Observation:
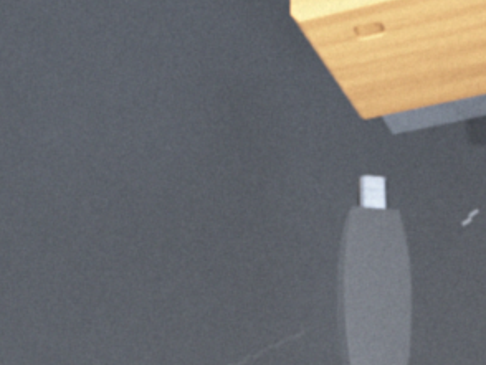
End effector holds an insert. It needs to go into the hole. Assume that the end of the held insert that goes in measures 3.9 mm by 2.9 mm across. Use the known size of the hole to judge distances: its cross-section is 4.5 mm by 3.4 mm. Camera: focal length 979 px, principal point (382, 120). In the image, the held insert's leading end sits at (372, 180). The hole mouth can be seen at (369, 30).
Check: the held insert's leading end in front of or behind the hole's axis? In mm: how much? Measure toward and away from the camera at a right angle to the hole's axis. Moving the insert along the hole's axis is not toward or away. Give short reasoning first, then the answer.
Tip at (372, 180), hole at (369, 30)
Gap along the axis ≈ 22.5 mm
Pushed straight in, it lands at (364, 50)
Its miss has a component of 18.9 px away from the viewer
Scale that way ≈ 3.77 px/mm
Offset = 18.9 / 3.77 = 5.0 mm
So: 5.0 mm behind
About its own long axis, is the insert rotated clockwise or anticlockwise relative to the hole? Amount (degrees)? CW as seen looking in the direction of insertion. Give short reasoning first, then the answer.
Across its tip, its midline runs from (358, 179) to (385, 181)
Matched to the hole, that would run from (359, 182) to (385, 178)
So it's rolled about 32° clockwise
So: 32° clockwise
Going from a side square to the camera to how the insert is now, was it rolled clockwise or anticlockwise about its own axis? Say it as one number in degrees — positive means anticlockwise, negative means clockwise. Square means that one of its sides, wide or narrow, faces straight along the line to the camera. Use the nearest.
-14
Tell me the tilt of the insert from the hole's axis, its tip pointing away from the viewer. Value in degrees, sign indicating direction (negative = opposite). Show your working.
Tip at (372, 180)
20 mm back along its center line: (374, 316)
If it were straight, that would be at (380, 315)
The difference has a component of 0.4 px away from the viewer
At about 2.48 px/mm, that's 0.4 / 2.48 = 0.2 mm
Its rear end leans asin(0.2 / 20) = 1° that way, so its tip points toward the viewer
So: -1
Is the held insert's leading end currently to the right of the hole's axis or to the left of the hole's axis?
left
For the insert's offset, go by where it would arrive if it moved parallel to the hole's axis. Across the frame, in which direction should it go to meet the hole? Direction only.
right
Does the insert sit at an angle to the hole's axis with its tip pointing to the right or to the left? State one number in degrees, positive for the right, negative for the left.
+2
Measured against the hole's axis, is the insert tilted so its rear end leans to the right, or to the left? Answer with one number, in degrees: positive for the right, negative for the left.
-2
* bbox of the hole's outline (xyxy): [353, 22, 384, 38]
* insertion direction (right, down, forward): [-0.06, -0.86, 0.50]
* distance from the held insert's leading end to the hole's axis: 5.1 mm
